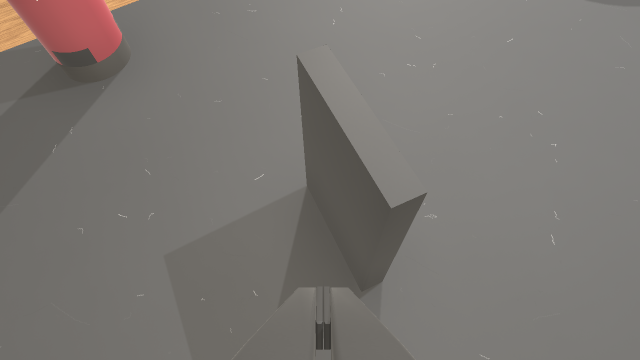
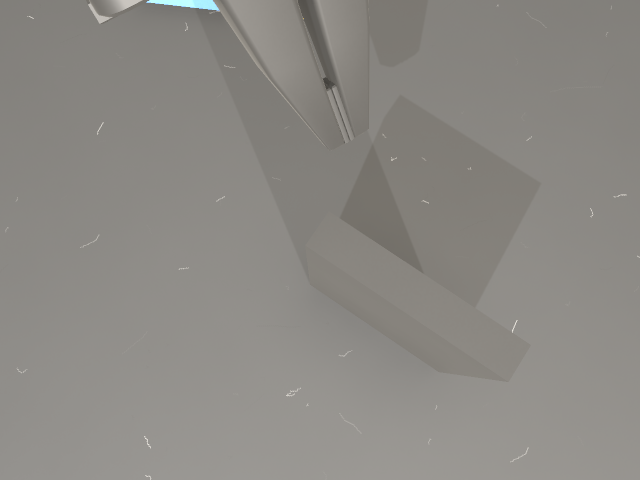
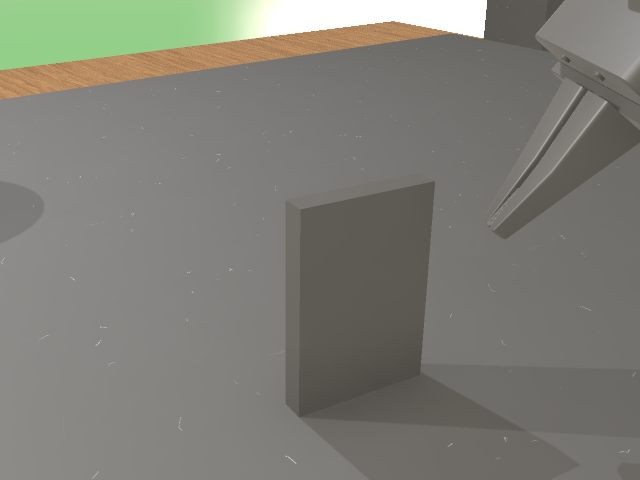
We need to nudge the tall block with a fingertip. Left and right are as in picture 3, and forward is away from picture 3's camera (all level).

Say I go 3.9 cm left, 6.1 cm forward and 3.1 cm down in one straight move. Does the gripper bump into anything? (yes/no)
no
